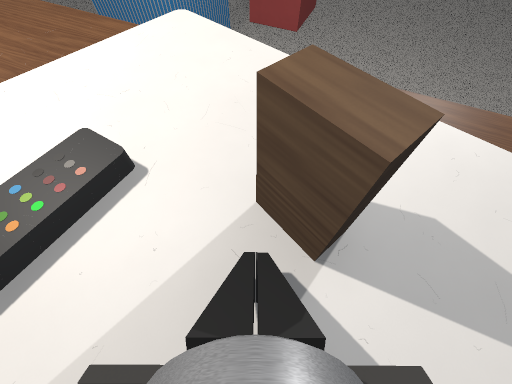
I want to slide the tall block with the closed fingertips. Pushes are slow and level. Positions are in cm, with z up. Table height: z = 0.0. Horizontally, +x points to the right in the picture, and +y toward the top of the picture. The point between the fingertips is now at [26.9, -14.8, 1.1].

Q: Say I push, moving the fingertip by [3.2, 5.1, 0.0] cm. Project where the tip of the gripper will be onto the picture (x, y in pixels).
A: [301, 189]

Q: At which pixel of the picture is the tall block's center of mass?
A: [313, 175]

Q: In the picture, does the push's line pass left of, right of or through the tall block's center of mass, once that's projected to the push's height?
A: Left of it

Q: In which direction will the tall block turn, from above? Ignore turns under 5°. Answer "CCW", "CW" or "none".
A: CW

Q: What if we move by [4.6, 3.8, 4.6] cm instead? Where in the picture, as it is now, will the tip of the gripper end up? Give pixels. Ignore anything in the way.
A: [346, 162]

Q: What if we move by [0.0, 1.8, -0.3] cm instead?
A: [255, 236]

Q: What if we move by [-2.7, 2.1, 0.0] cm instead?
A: [213, 229]

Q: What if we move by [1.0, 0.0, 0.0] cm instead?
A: [273, 263]

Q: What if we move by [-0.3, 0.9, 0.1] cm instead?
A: [251, 247]
